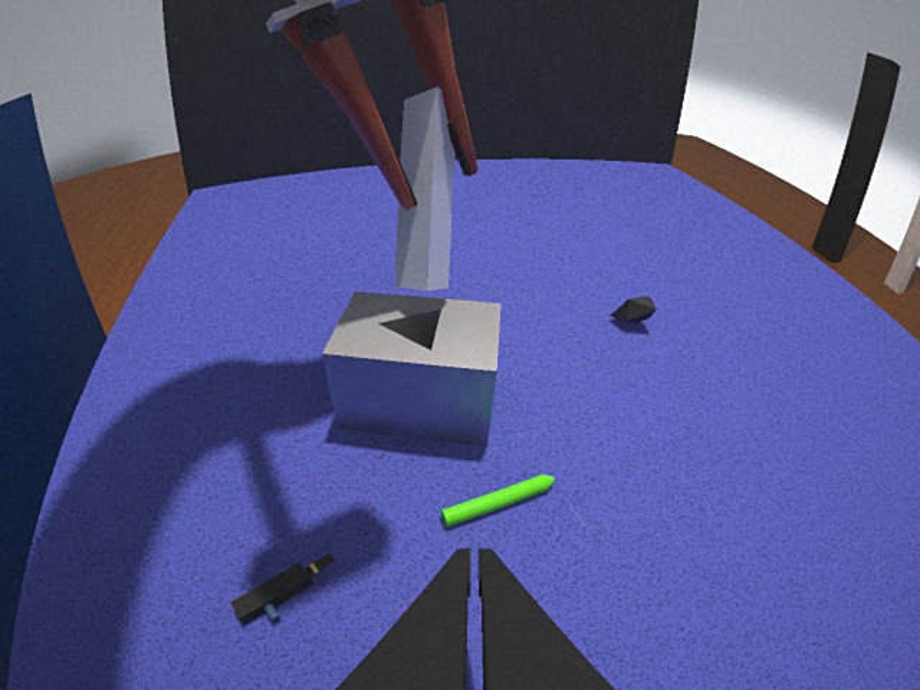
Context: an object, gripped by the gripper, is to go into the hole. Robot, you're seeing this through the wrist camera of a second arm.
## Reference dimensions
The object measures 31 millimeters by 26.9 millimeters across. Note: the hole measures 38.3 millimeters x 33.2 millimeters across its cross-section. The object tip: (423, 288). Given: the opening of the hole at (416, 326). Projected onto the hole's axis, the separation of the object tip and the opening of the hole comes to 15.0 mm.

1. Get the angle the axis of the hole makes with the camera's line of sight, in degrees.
54
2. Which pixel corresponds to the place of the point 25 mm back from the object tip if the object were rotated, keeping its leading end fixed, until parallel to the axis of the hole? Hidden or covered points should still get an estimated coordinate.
(423, 247)
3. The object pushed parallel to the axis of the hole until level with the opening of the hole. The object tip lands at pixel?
(423, 310)
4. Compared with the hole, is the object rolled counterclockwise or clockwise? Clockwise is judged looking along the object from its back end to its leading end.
Clockwise
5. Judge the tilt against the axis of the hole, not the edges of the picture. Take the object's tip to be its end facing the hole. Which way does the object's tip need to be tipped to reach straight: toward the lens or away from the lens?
Away from the lens, by 27°.
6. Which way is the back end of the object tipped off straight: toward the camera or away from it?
The back end is tipped away from the camera.
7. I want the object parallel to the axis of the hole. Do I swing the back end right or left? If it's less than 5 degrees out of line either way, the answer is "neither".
neither
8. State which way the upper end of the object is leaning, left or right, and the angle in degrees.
Right, 3 degrees
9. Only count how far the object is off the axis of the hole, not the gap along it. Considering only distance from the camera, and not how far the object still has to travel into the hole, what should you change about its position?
Move it closer to the camera
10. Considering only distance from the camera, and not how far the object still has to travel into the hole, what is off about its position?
It is too far from the camera
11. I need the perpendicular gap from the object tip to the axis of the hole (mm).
16.3
